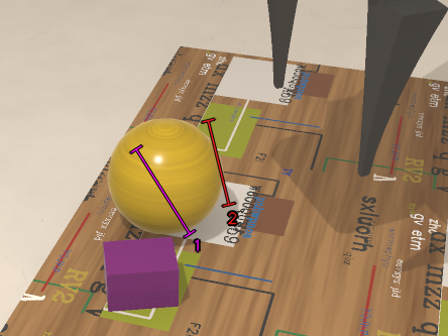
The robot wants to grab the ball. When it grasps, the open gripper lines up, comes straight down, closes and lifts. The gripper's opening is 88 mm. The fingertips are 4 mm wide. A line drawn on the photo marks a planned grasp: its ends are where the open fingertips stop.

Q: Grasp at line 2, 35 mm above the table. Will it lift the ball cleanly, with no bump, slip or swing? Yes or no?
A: No
